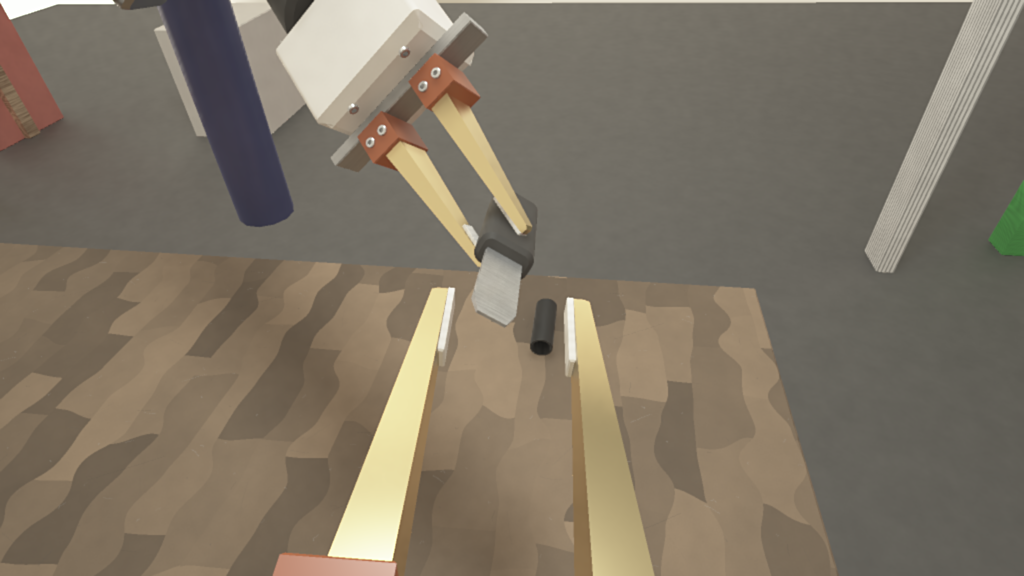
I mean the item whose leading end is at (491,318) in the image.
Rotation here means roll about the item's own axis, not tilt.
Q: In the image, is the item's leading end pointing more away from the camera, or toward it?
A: toward
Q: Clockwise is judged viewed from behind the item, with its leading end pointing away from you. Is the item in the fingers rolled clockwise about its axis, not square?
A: yes
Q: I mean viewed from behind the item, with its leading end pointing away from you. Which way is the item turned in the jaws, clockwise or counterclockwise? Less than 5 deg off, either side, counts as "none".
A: clockwise
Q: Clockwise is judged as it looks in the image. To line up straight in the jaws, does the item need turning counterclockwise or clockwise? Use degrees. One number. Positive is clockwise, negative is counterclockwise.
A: 17
